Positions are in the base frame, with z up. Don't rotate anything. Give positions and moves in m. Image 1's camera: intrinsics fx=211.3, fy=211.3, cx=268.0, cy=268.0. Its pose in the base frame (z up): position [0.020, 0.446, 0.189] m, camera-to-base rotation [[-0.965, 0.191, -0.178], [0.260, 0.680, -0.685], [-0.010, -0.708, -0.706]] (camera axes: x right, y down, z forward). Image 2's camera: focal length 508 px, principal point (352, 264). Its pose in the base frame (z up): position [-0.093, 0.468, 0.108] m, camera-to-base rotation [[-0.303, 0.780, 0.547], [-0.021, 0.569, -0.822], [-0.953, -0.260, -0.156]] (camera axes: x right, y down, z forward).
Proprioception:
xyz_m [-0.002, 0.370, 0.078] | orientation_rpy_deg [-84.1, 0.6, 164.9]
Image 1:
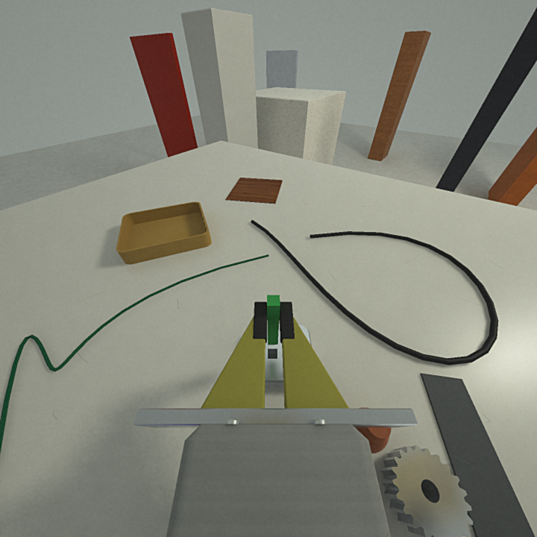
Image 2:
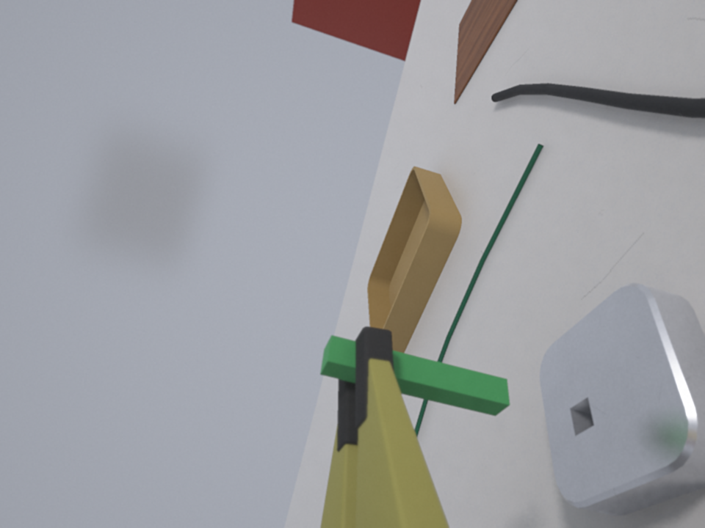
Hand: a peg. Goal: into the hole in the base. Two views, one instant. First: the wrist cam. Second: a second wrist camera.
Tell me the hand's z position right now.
0.078 m
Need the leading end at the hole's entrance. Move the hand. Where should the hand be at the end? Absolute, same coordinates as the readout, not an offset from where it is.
[-0.002, 0.370, 0.053]
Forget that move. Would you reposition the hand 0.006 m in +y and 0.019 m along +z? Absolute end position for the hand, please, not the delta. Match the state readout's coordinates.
[-0.002, 0.376, 0.097]
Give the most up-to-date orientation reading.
[-84.1, 0.6, 164.9]
